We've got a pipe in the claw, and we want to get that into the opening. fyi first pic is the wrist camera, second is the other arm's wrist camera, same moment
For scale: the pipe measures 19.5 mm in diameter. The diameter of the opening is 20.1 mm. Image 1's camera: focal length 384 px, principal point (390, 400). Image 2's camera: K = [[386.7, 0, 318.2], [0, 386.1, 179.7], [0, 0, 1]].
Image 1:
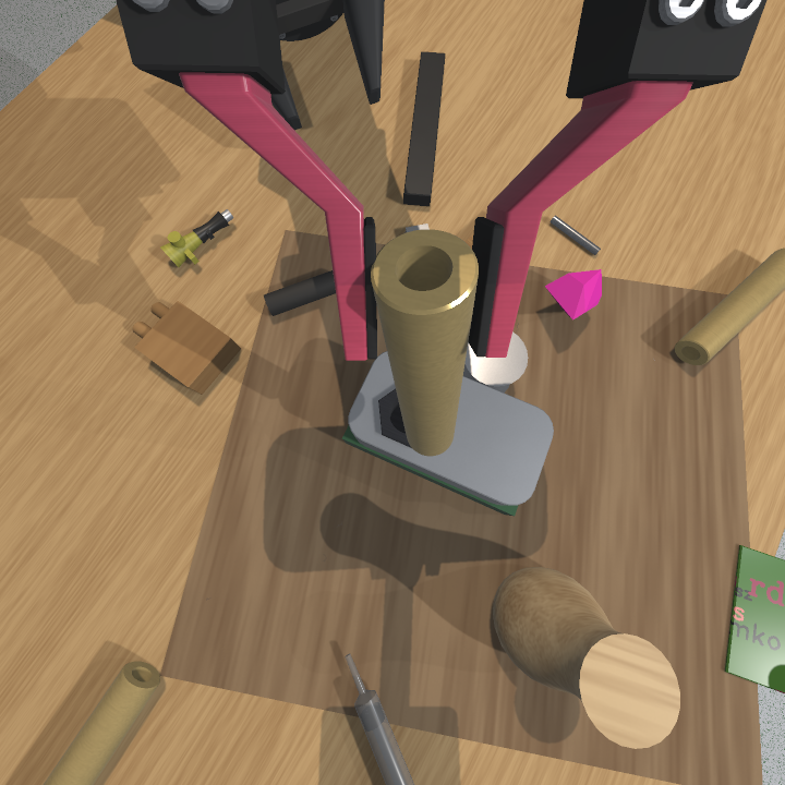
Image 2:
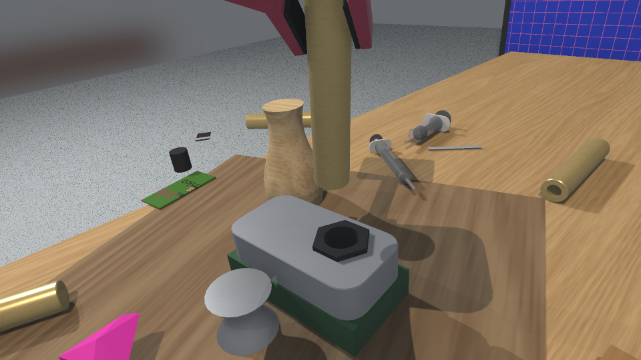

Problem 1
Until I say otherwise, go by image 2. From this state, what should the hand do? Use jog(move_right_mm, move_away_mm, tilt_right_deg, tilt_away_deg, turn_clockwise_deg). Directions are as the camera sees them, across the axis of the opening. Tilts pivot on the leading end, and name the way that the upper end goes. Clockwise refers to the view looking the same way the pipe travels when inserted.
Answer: jog(2.5, -15.9, -3, 10, 0)
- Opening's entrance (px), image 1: (409, 413)
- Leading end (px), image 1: (430, 433)
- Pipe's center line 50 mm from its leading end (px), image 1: (428, 381)
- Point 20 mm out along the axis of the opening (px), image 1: (411, 404)
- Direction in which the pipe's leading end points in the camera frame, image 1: [0.10, 0.38, 0.92]
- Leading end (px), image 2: (331, 178)
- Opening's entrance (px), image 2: (341, 237)
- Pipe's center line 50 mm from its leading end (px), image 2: (330, 96)
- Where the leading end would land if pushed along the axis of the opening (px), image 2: (335, 221)
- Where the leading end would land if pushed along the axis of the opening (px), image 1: (424, 442)
